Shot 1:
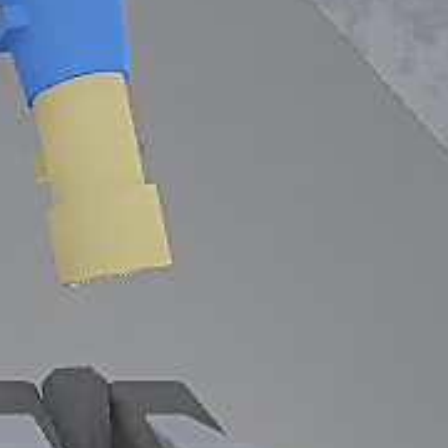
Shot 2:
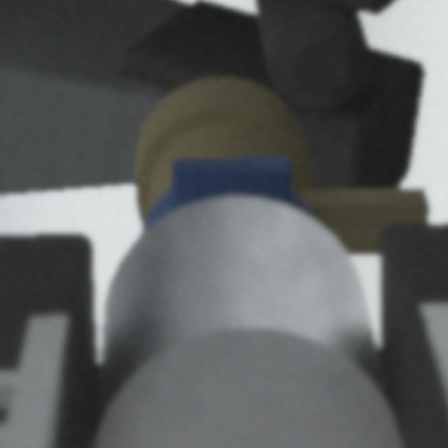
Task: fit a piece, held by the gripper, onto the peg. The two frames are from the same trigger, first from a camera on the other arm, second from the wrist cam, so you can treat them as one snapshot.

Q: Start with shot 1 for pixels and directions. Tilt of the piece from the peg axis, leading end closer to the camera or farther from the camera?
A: farther

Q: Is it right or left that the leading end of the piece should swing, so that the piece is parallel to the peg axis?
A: left

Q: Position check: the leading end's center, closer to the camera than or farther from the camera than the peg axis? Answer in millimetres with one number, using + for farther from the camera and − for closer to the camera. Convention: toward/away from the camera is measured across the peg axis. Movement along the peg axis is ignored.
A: -6.3

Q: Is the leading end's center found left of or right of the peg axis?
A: right

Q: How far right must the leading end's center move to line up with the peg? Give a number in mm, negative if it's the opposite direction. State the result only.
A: -5.6
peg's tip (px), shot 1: (72, 367)
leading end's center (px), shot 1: (114, 276)
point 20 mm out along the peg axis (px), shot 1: (59, 207)
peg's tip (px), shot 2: (322, 69)
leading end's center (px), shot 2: (221, 158)
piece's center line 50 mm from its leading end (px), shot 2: (244, 423)
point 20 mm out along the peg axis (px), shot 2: (350, 179)
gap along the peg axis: 10.1 mm
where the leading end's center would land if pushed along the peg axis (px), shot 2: (213, 103)
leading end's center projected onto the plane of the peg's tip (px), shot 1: (122, 365)
